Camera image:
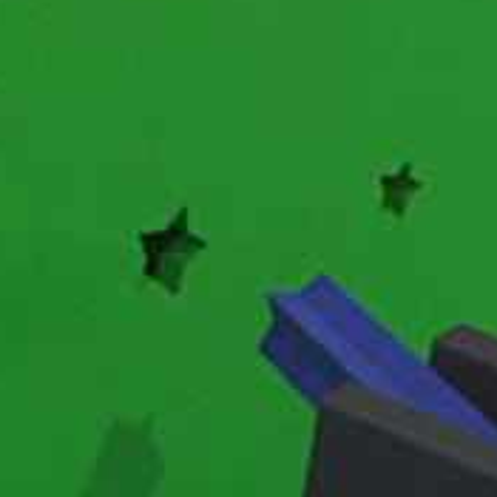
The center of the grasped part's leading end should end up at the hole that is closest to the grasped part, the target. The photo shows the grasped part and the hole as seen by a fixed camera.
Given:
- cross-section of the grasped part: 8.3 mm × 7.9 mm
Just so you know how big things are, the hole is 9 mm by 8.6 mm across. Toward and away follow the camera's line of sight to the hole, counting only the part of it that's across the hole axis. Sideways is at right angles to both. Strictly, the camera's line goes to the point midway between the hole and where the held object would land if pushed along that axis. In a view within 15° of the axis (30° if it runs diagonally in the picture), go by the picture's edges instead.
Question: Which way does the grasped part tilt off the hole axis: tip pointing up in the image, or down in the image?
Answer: Up
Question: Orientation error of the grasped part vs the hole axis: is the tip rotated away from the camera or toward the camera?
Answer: Away
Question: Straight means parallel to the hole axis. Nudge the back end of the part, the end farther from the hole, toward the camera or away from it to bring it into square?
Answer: Away from it
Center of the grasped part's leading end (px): (297, 316)
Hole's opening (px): (169, 254)
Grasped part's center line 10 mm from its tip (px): (353, 370)
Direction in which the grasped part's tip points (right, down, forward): [-0.25, -0.29, 0.92]
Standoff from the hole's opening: 14.2 mm
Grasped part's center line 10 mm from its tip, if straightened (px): (390, 366)
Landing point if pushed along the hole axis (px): (178, 252)
